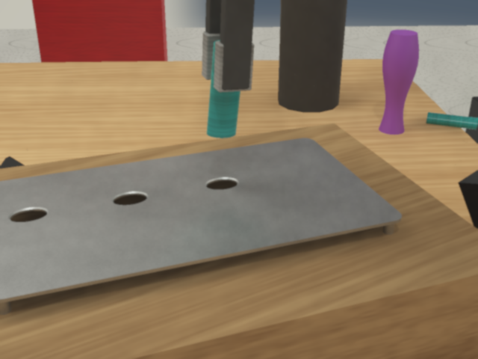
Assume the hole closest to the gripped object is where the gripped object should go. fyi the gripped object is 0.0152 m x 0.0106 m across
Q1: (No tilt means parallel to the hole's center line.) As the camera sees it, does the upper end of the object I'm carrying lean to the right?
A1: Yes
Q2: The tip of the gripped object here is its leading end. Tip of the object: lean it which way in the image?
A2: Right
